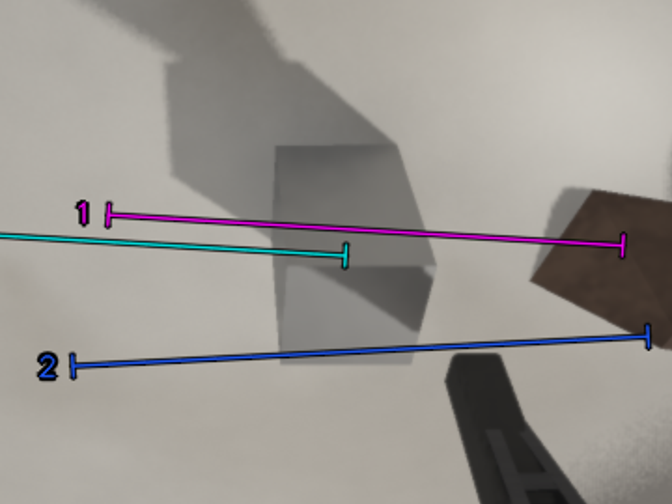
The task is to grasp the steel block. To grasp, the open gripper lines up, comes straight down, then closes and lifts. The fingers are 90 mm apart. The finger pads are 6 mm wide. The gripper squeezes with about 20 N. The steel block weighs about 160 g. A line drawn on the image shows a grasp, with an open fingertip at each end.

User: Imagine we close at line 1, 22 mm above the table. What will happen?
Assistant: It's held firmly, and lifts cleanly.
